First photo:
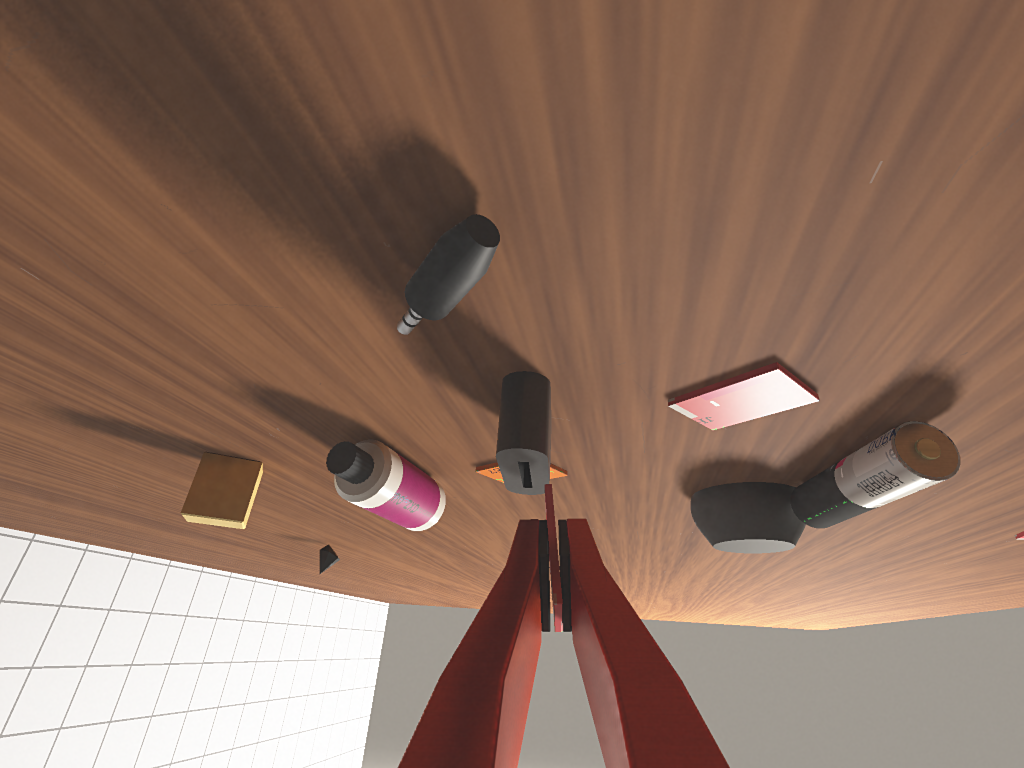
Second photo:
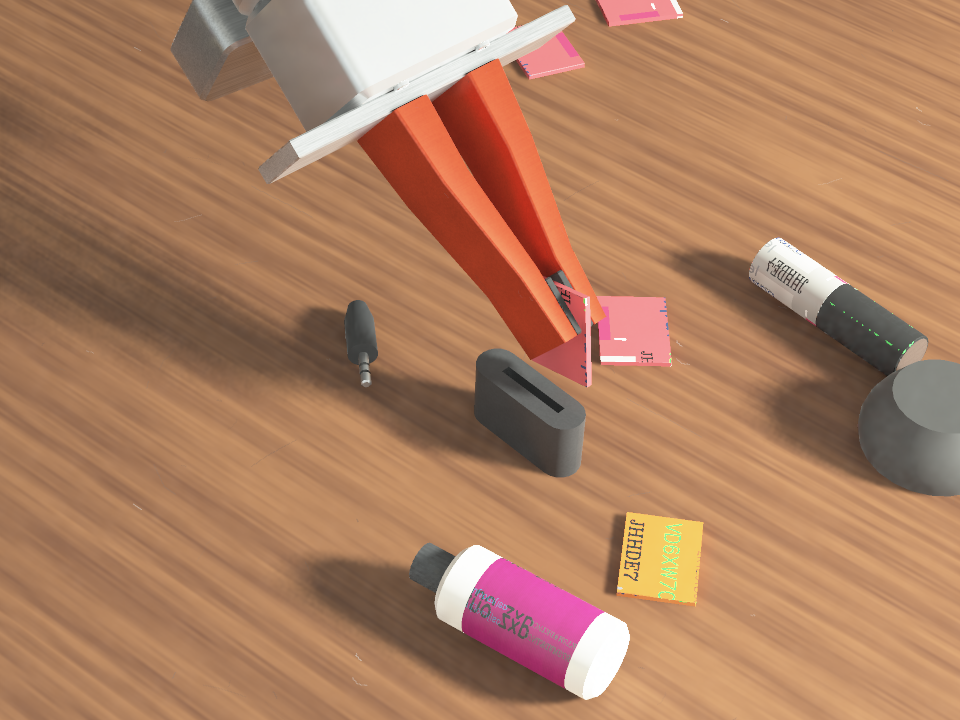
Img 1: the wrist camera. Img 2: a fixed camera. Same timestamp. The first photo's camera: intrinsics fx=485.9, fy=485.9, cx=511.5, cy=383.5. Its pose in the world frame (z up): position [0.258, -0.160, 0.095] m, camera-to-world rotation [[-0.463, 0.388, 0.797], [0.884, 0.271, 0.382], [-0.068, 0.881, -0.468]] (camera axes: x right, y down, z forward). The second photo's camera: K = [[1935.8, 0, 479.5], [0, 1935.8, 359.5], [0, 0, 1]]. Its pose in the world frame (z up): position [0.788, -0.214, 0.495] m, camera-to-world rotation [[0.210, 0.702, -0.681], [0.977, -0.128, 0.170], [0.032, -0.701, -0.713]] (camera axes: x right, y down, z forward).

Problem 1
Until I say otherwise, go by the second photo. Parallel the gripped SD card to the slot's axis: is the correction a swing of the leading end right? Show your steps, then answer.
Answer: Leading end at (561, 373)
30 mm back along its center line: (559, 290)
If it were straight, that would be at (567, 304)
The difference has a component of 9.5 px left
At about 3.28 px/mm, that's 9.5 / 3.28 = 2.9 mm
Its rear end leans asin(2.9 / 30) = 6° that way, so its leading end points right
Answer: No

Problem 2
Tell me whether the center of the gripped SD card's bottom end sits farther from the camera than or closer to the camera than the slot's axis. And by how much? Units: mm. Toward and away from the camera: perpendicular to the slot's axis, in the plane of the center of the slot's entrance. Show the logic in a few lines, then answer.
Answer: The second photo: leading end at (561, 373), slot at (533, 389)
The first photo: leading end at (548, 504), slot at (525, 475)
Let g be the gap along the axis, d the offset away from the second photo's camera, and s the offset to the right in the second photo
s ≈ 8.5 mm
In the second photo it looks 5.9 mm out along the axis: 0.69 g + 0.72 d - 0.01 s = 5.9
In the first photo it looks 7.8 mm out along the axis: 0.95 g - 0.21 d + 0.21 s = 7.8
Solving: g = 6.7 mm, d = 1.9 mm
Answer: Farther, 1.9 mm

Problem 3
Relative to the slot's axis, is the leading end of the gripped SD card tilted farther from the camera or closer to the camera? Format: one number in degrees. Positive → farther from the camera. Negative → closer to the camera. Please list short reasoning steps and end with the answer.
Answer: If it were straight, the gripped SD card would be seen about 44° from end-on
It's seen about 58° from end-on
Its rear end leans 58 - 44 = 14° farther from the camera, so its leading end points closer to the camera
Answer: -14

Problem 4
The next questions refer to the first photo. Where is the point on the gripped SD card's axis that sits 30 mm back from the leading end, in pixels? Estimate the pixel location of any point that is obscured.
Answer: (557, 611)

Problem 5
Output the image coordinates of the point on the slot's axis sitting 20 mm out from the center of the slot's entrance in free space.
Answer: (521, 546)

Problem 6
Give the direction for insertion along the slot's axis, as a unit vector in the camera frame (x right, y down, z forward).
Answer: [0.07, -0.88, 0.47]

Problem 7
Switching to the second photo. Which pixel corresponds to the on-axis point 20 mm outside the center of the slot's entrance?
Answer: (536, 345)

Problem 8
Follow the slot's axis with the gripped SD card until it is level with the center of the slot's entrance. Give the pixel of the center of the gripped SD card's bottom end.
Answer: (560, 387)

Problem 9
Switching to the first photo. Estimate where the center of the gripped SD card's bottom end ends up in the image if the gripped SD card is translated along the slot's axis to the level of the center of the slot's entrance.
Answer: (549, 482)
